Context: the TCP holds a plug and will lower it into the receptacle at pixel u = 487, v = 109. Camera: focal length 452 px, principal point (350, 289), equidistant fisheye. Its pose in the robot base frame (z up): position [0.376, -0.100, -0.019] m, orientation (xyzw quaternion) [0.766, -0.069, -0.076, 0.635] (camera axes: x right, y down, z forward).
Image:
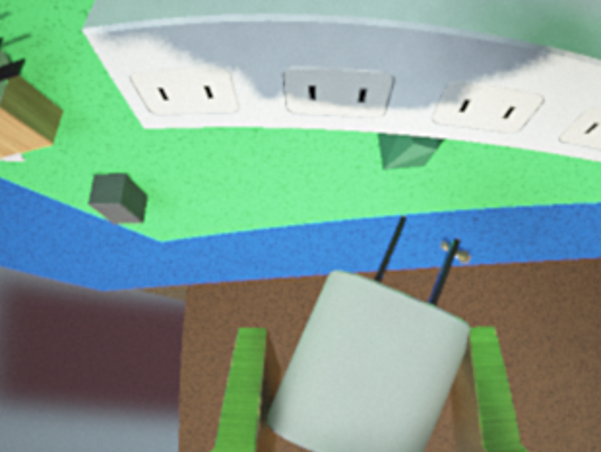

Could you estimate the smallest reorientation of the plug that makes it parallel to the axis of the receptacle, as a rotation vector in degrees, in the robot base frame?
[5, 21, 0]

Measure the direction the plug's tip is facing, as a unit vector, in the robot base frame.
[0.36, -0.08, -0.93]

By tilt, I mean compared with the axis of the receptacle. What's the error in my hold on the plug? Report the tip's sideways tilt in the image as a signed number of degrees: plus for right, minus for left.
21°

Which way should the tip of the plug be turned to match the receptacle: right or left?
Left

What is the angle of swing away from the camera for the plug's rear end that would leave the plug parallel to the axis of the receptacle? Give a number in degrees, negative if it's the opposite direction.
6

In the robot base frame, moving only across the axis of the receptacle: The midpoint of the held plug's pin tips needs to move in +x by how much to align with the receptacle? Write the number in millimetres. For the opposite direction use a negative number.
16.4

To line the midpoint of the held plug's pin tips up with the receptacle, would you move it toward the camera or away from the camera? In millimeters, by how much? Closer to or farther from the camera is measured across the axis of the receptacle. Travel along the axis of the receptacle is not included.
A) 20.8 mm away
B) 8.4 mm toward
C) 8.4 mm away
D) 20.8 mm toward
C

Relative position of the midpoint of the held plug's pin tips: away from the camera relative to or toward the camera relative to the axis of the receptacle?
Toward
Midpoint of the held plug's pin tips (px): (429, 230)
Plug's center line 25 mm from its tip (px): (387, 334)
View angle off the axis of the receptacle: 57°
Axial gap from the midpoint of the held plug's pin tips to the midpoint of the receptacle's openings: 36.6 mm
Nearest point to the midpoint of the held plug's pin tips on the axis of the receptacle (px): (498, 239)
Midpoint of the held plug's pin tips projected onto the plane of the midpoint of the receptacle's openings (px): (424, 95)
